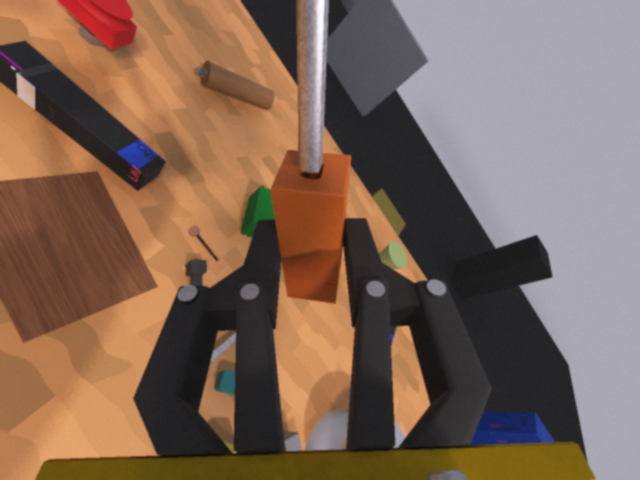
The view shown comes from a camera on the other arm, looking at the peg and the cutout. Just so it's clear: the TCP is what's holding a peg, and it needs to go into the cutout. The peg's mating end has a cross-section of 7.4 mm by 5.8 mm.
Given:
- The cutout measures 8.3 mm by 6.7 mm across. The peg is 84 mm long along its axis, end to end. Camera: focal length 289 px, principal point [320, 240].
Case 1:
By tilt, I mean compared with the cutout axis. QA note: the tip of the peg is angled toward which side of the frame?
Left
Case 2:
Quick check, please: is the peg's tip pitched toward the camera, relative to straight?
Yes
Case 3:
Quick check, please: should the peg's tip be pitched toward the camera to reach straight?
No
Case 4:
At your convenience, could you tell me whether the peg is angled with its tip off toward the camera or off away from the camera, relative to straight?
Toward
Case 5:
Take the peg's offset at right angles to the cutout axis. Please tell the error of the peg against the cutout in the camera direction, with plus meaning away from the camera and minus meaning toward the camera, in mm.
-2 mm
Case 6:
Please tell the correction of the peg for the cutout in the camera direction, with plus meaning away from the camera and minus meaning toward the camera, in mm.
+2 mm
